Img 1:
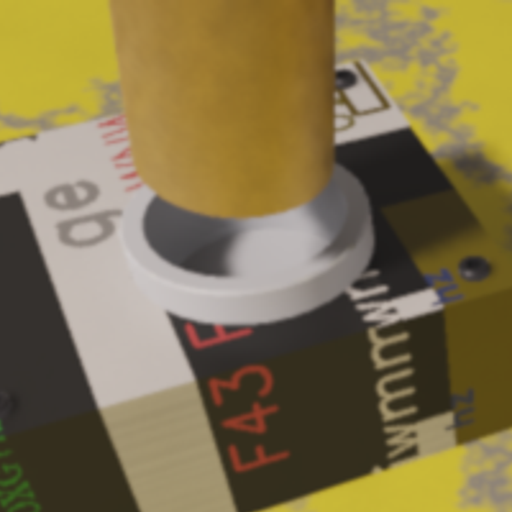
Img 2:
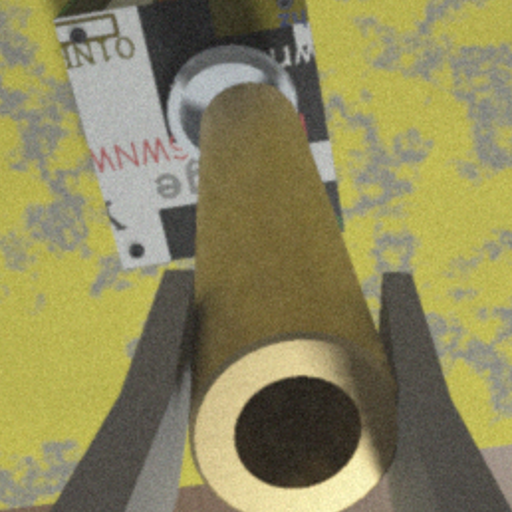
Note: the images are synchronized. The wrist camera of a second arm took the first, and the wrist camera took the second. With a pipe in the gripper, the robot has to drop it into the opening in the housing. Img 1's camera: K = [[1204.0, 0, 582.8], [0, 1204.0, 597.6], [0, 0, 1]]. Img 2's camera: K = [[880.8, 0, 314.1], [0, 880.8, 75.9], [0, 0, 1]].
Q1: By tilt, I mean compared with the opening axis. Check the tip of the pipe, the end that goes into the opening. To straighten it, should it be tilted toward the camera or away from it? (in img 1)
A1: Toward the camera
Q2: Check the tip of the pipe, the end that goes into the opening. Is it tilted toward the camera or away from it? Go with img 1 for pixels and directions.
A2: Away from it
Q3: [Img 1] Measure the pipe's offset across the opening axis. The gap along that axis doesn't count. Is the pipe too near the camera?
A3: Yes
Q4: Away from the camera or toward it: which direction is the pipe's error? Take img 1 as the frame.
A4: Toward the camera.
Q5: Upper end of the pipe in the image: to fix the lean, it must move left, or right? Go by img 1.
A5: left
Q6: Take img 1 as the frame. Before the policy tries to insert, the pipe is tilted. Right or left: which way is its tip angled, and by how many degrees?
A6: Left, 8 degrees
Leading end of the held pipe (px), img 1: (234, 155)
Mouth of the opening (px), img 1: (245, 213)
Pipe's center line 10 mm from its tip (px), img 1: (230, 87)
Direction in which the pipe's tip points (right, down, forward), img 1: [-0.17, 0.57, 0.80]
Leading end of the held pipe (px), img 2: (250, 130)
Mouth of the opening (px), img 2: (232, 113)
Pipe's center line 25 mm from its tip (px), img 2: (255, 161)
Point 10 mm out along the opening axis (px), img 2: (230, 128)
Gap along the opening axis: 1.26 cm
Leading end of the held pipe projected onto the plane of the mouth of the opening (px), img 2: (251, 111)
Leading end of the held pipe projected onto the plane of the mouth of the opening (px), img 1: (252, 234)
